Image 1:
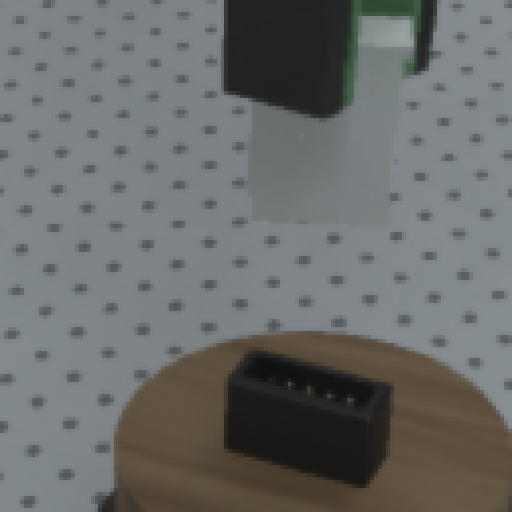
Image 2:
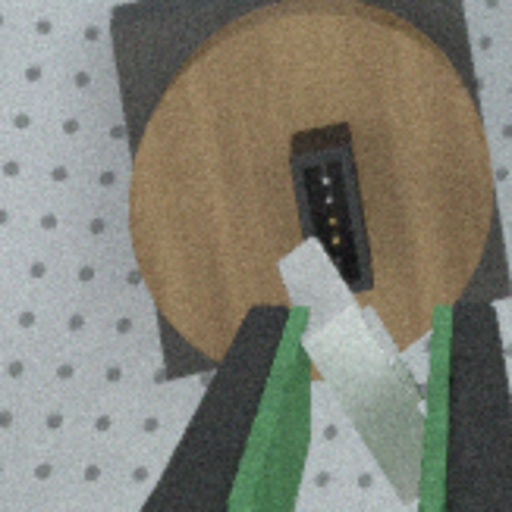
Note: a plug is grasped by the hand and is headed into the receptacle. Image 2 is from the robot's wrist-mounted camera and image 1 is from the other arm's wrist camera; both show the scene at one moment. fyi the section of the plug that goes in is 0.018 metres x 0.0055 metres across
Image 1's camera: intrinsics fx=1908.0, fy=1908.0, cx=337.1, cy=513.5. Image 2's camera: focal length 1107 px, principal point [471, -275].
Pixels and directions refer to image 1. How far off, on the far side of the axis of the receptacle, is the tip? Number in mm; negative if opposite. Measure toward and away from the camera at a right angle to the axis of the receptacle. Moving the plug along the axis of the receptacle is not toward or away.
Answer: 0.1
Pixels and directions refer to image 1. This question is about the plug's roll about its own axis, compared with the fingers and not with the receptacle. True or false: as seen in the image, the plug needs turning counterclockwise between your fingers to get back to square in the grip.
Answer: False
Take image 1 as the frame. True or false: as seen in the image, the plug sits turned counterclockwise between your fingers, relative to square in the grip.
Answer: True
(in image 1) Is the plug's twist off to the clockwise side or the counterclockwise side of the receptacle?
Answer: counterclockwise
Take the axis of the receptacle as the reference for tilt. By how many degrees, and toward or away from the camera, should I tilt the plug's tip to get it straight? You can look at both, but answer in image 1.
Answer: 10 degrees, toward the camera.
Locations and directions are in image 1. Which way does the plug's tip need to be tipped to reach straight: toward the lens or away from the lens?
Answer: Toward the lens, by 10°.
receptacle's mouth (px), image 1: [309, 381]
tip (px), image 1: [318, 211]
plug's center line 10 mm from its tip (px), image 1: [322, 150]
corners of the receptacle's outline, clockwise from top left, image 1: [257, 354], [378, 386], [363, 408], [241, 375]
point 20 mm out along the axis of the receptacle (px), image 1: [315, 257]
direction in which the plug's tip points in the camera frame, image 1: [-0.06, 0.65, 0.76]
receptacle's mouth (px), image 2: [332, 224]
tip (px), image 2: [333, 309]
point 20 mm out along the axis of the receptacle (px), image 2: [333, 284]
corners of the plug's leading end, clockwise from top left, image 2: [276, 262], [313, 234], [389, 354], [353, 384]
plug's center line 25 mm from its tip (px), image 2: [372, 391]
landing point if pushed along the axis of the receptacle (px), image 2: [331, 224]
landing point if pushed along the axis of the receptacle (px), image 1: [310, 380]
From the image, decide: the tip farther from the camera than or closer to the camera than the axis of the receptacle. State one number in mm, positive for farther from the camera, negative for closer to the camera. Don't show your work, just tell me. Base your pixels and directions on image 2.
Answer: 0.0
